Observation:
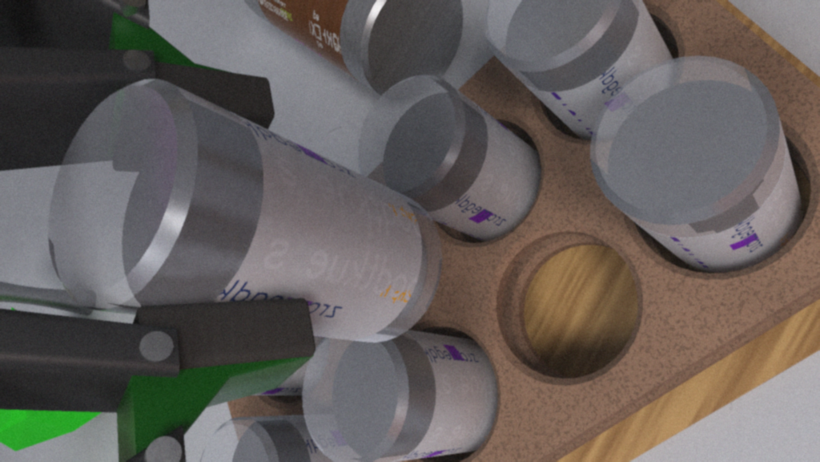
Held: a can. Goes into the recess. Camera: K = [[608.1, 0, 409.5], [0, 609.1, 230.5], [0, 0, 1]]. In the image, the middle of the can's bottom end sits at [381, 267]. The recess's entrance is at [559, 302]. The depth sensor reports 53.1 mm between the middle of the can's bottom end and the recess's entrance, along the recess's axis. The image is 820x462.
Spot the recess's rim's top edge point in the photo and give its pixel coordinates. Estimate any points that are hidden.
[579, 231]
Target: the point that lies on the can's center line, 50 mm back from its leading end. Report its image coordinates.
[228, 222]
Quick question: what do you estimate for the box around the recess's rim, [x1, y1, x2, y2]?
[493, 230, 635, 377]
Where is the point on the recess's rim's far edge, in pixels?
[496, 283]
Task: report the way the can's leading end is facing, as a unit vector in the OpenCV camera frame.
[0.54, 0.22, 0.81]
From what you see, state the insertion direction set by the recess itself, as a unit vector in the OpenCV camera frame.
[0.57, 0.22, 0.79]
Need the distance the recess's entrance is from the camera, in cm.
18.8 cm
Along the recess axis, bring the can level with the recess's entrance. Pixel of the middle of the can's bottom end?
[481, 295]
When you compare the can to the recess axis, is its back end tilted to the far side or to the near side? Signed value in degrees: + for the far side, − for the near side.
-2
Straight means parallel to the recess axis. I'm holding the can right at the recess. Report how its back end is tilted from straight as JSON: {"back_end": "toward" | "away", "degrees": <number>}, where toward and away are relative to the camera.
{"back_end": "toward", "degrees": 2}
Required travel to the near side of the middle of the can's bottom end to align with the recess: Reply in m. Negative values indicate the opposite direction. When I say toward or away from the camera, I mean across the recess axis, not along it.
0.0262
